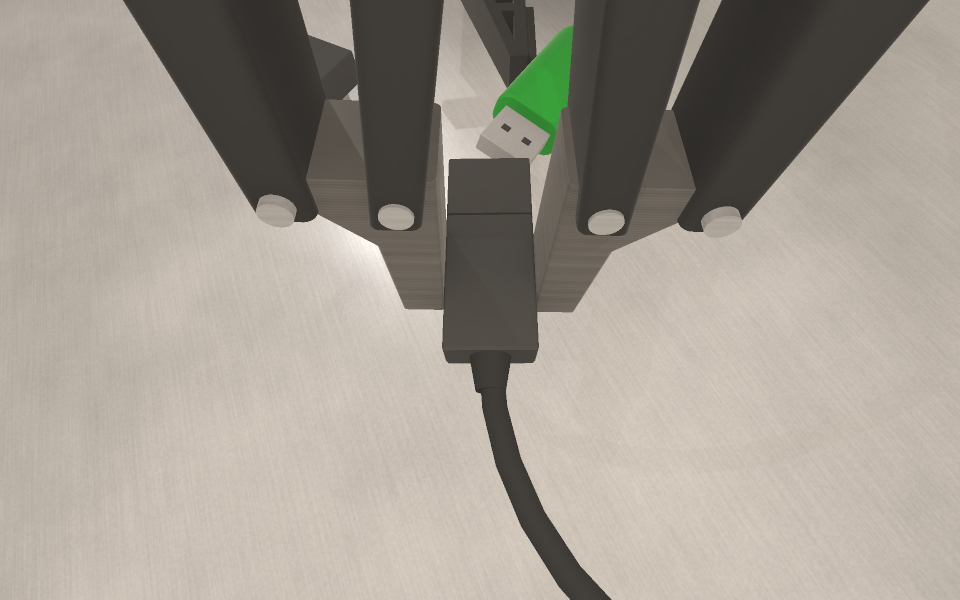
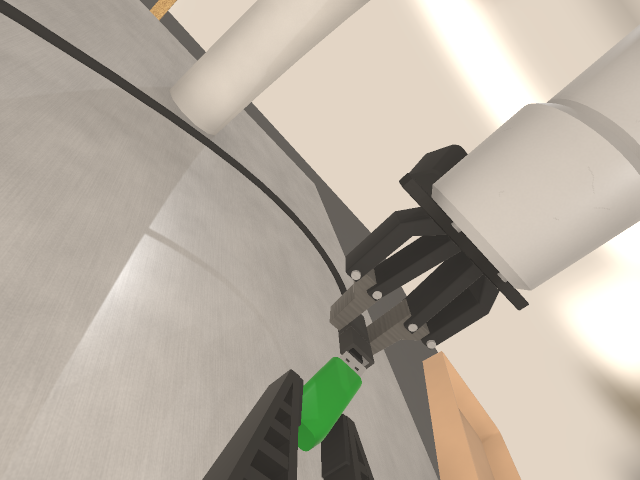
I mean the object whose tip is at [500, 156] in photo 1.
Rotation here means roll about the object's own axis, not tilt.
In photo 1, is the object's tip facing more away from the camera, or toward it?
toward
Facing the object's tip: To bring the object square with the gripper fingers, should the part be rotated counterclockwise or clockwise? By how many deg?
20° counterclockwise
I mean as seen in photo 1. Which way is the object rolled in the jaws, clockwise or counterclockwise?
clockwise
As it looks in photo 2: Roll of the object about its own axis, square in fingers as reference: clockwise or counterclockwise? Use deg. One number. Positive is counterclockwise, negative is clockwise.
+20
